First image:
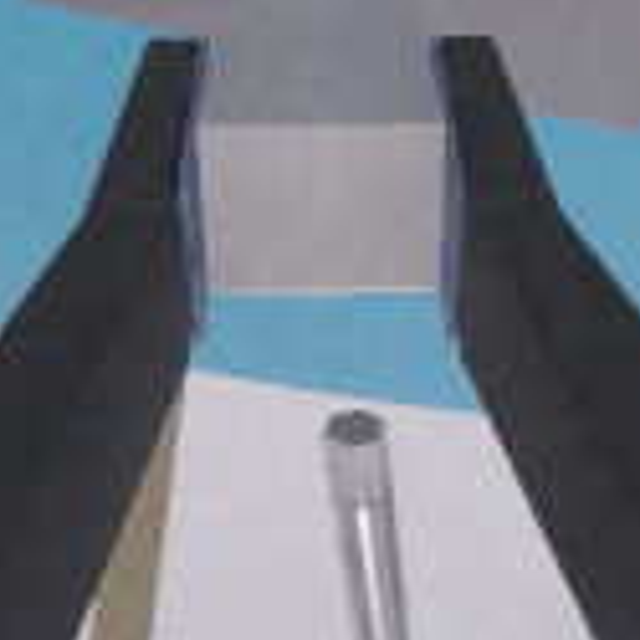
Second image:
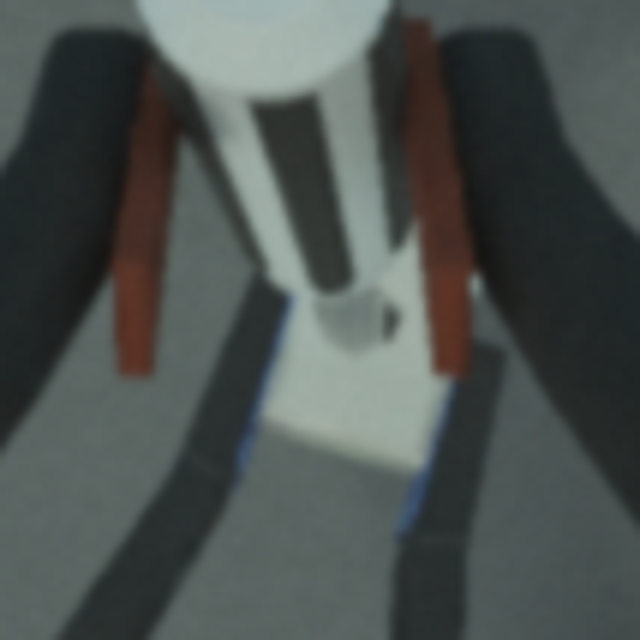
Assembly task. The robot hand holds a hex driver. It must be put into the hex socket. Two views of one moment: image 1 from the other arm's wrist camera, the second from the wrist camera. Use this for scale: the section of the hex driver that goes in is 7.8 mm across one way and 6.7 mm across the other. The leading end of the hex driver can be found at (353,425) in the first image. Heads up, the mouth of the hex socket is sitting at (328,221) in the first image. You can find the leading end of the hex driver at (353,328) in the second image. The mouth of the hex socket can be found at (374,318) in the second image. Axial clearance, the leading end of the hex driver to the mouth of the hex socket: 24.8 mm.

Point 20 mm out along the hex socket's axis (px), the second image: (384,295)
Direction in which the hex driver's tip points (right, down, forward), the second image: [0.07, 0.26, 0.96]
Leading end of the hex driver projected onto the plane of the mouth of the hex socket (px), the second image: (344,354)
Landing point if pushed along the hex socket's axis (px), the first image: (351,246)
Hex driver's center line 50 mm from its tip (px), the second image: (334,251)
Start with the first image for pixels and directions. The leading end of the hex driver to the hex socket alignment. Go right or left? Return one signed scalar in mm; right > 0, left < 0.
-2.5
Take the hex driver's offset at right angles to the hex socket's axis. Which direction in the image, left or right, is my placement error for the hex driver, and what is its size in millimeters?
Right, 2.5 mm
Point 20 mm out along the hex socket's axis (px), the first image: (330,365)
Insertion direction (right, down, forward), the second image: [-0.02, 0.24, 0.97]
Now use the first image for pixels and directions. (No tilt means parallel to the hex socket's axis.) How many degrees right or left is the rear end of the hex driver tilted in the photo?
5° right.
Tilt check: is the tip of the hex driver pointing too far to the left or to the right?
left
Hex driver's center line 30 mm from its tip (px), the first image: (375,596)
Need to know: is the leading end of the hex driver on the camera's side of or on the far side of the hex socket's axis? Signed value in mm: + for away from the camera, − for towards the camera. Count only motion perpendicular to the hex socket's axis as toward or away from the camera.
-5.7
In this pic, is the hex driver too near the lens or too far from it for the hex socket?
Too near
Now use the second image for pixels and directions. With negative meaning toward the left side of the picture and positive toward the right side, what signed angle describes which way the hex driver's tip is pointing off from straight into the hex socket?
+5°
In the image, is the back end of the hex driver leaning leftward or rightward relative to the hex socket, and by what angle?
Leftward, 5°
